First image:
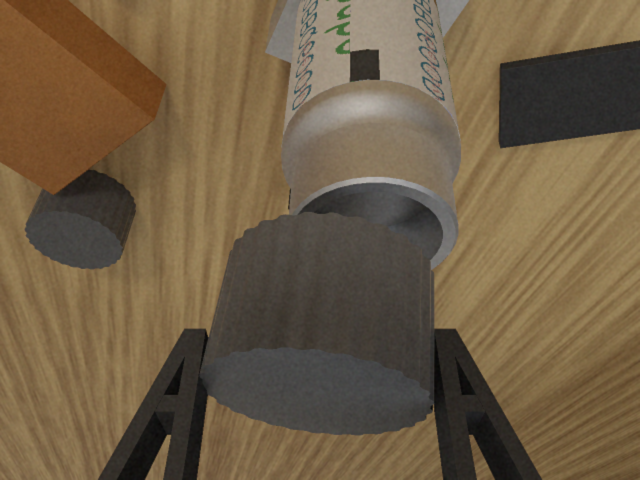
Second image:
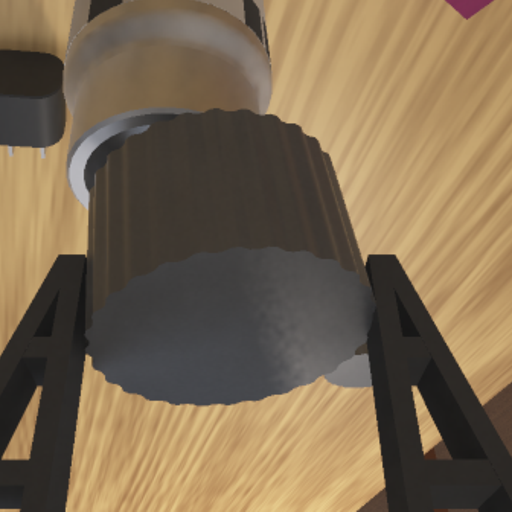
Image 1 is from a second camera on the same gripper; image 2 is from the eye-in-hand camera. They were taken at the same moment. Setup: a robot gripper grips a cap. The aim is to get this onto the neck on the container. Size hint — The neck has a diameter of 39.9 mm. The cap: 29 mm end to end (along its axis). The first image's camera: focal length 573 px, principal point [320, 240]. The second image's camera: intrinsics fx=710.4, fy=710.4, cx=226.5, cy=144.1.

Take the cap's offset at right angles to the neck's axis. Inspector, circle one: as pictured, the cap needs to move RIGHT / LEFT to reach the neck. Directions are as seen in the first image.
Right
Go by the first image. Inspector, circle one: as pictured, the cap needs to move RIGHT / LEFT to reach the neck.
Right
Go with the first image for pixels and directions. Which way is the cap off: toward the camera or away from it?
Away from the camera, 2.9 mm.
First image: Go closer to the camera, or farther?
Closer.
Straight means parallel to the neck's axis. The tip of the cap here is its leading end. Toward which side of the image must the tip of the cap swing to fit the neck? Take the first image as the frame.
Left
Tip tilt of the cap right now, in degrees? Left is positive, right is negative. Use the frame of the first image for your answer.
-5°
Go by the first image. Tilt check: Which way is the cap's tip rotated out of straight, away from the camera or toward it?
The tip is rotated 3° toward the camera.
